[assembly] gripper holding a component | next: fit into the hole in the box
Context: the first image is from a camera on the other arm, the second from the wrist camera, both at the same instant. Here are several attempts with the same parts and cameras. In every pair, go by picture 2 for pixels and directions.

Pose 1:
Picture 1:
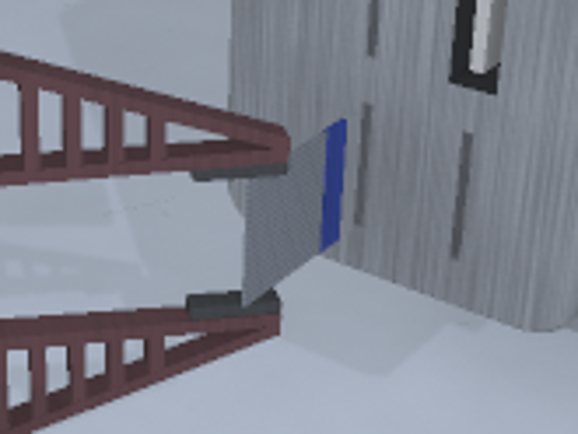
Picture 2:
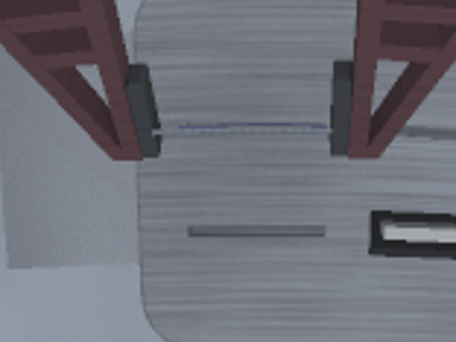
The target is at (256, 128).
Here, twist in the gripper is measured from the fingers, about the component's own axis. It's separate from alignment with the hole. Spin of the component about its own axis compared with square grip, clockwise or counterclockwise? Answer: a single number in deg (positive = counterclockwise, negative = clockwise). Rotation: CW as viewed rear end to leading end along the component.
0
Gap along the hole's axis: 3 mm

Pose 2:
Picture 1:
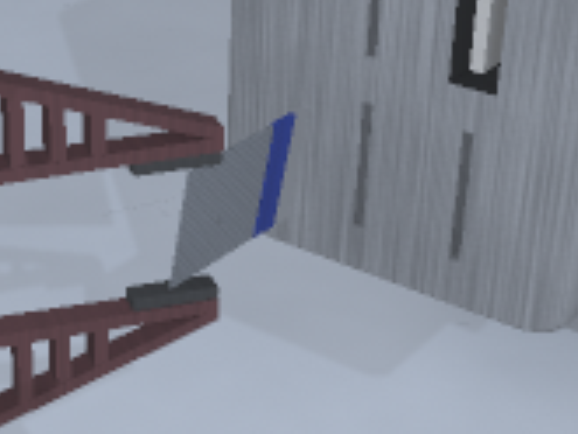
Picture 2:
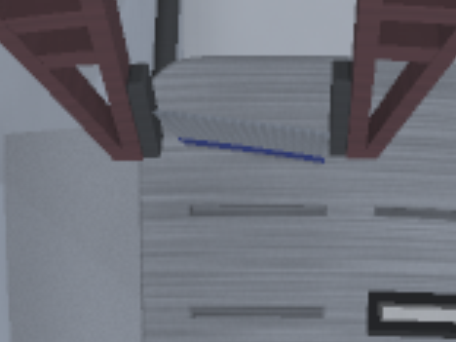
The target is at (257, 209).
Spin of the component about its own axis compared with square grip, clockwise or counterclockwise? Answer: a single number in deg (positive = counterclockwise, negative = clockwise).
-8
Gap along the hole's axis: 5 mm

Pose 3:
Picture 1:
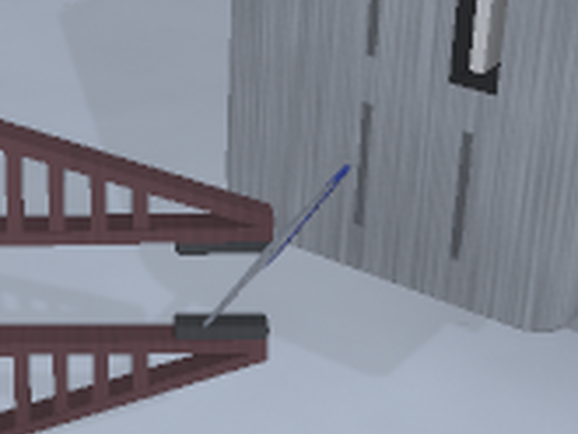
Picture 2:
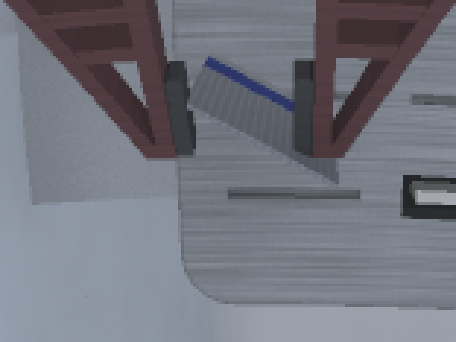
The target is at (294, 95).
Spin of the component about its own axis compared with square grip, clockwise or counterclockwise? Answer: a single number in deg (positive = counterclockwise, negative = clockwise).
-31
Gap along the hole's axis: 9 mm

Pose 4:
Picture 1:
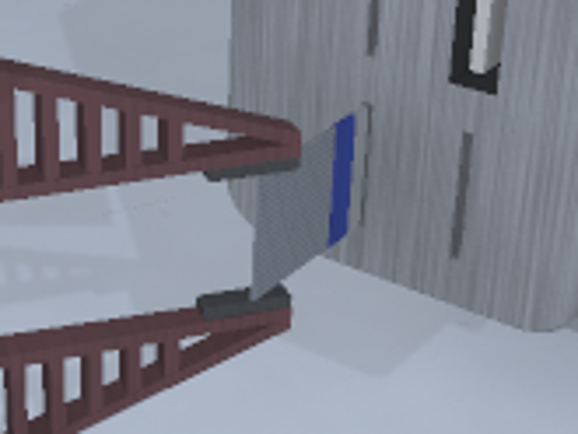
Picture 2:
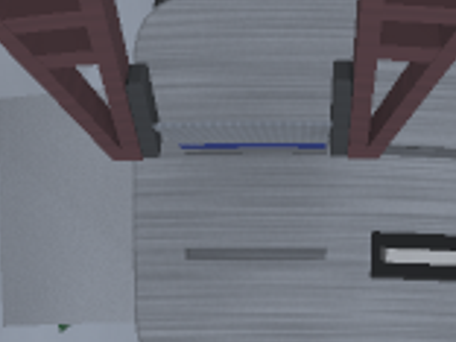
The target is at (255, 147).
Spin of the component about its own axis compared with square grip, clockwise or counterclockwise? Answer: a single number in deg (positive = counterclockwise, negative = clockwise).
0
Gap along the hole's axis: 0 mm

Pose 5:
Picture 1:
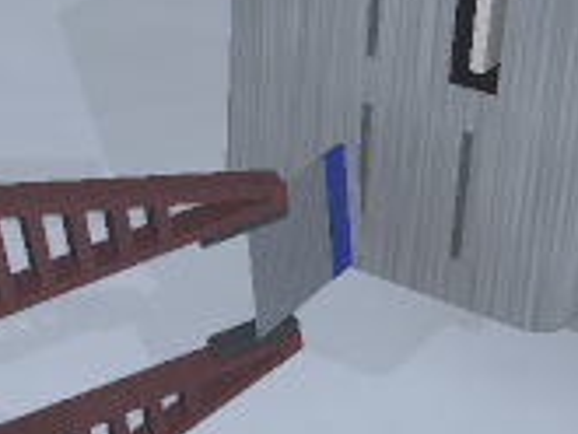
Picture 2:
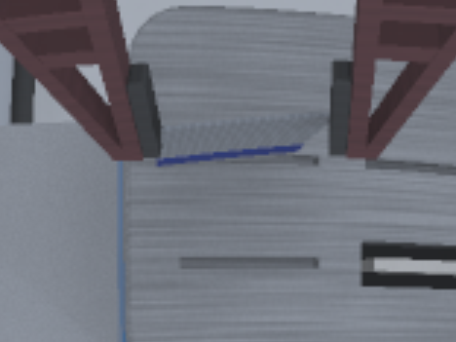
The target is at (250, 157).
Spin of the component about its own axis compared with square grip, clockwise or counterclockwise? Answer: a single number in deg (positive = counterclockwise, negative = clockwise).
7
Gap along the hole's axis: 2 mm
